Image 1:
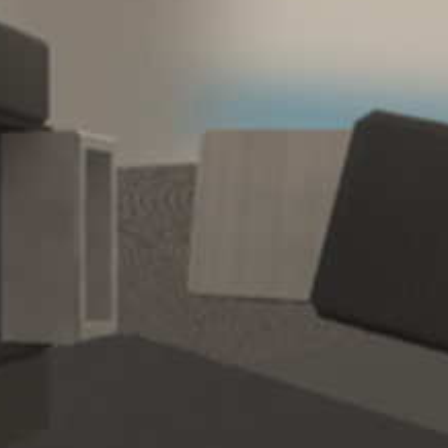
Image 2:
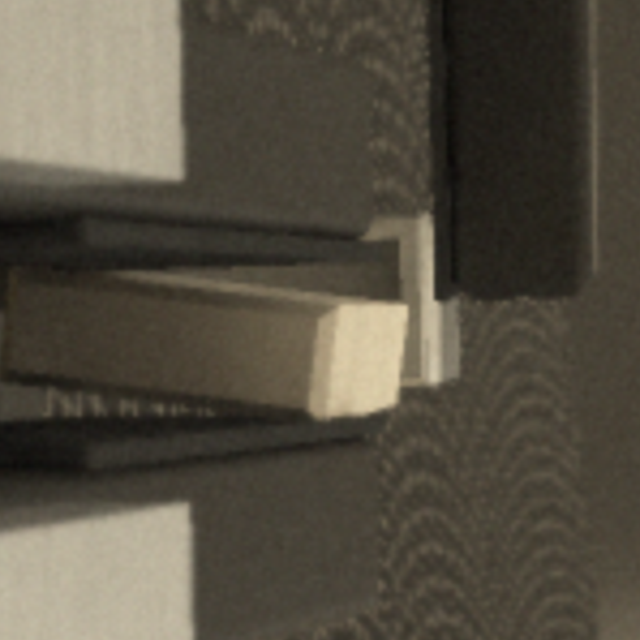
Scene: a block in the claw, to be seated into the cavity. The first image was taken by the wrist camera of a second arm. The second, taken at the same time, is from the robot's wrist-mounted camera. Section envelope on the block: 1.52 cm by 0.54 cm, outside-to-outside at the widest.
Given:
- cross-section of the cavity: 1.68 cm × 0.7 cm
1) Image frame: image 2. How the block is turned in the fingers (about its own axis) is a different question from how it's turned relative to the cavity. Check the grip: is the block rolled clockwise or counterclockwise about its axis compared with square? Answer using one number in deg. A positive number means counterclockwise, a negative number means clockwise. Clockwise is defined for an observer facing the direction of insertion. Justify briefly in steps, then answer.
Across its tip, its midline runs from [262, 373] to [271, 300]
Square in the fingers, that would run from [267, 373] to [266, 299]
So it's rolled about 8° clockwise
Answer: -8
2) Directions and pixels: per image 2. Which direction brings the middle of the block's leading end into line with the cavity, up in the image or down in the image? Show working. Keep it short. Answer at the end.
Tip at [267, 336], cavity at [257, 302]
Gap along the axis ≈ 9.4 mm
Pushed straight in, it lands at [292, 335]
Its miss has a component of 32.8 px down in the image
Scale that way ≈ 17.19 px/mm
Offset = 32.8 / 17.19 = 1.9 mm
Answer: Up
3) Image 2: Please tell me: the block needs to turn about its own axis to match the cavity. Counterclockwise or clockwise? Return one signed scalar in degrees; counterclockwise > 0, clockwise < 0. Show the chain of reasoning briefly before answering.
Across its tip, its midline runs from [262, 373] to [271, 300]
Matched to the cavity, that would run from [267, 373] to [266, 299]
So it's rolled about 8° clockwise
Answer: 8
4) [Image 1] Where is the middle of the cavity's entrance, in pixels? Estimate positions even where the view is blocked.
[99, 237]
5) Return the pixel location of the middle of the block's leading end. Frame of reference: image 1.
[199, 215]
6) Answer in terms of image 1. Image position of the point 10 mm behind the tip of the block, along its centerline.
[307, 218]
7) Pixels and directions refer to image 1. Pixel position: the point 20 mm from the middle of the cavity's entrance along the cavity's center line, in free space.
[309, 237]
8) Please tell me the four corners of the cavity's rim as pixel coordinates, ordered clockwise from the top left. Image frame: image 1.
[84, 147], [112, 152], [112, 321], [84, 326]
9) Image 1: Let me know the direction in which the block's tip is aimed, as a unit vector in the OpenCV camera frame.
[-0.90, -0.04, 0.44]
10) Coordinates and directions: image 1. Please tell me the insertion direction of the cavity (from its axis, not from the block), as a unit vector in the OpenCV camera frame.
[-0.89, 0.00, 0.45]
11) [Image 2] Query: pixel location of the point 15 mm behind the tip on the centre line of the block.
[206, 341]
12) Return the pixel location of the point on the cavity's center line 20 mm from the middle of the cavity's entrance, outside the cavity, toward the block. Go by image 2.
[192, 299]
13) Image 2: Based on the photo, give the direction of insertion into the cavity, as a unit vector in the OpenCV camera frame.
[0.15, -0.03, 0.99]
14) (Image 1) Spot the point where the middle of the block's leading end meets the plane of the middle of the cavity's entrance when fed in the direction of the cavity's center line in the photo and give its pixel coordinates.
[106, 216]
